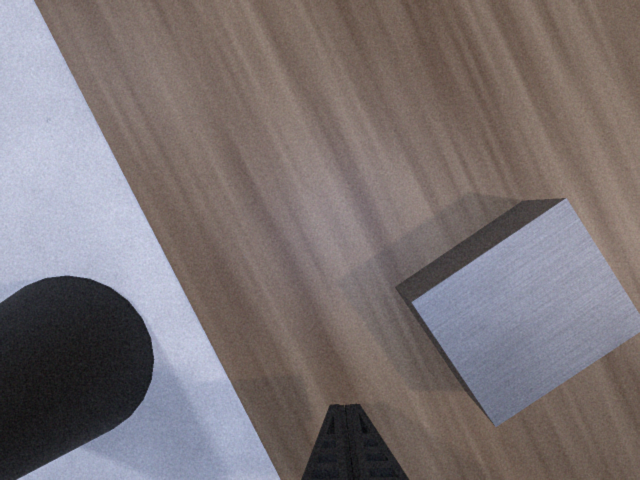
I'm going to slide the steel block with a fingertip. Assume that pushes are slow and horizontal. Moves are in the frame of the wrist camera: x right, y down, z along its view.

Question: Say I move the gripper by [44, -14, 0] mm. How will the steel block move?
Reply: It slides, and turns counterclockwise by about 15° (seen from above).

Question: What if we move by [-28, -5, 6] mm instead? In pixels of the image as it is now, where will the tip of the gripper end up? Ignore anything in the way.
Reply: [252, 399]
